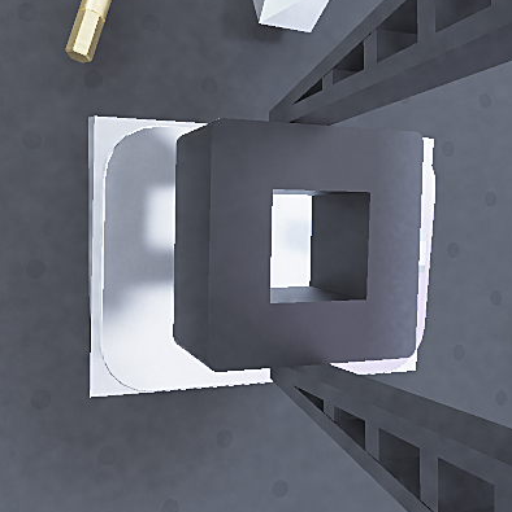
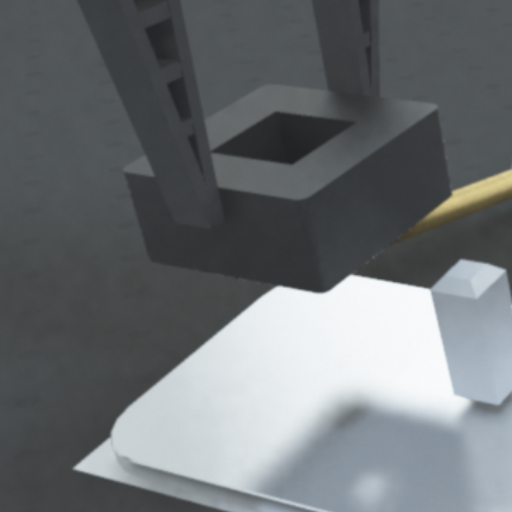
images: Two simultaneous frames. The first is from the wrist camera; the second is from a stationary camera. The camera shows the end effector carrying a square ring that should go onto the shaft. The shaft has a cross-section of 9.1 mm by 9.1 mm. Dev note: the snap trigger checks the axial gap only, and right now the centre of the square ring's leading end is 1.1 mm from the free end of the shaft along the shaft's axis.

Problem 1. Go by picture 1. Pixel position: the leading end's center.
(269, 241)
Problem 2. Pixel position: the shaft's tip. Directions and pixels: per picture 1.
(415, 253)
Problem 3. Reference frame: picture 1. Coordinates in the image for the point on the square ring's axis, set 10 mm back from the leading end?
(298, 243)
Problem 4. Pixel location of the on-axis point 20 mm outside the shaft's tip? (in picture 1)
(500, 267)
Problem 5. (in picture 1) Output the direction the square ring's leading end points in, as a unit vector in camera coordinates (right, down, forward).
[-0.28, -0.05, 0.96]
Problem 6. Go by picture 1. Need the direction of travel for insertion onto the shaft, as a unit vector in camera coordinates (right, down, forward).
[-0.28, -0.10, 0.96]
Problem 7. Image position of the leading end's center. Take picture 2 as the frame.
(304, 227)
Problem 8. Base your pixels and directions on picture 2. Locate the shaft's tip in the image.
(465, 269)
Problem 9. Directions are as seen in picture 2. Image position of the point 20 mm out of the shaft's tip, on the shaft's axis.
(442, 160)
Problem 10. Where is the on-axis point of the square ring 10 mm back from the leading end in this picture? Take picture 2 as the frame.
(292, 174)
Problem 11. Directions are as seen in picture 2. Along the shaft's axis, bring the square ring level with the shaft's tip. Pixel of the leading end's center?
(305, 232)
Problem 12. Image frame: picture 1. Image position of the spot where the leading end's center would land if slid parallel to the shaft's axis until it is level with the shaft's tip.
(266, 240)
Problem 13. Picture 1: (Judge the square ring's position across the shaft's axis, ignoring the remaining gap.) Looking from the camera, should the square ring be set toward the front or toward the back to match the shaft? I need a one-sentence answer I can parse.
It should be set toward the back.
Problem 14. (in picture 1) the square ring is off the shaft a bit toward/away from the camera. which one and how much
toward, 35.1 mm
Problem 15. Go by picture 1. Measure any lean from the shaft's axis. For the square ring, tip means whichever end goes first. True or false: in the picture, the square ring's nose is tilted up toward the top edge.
False
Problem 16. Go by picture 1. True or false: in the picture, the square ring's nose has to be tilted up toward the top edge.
True
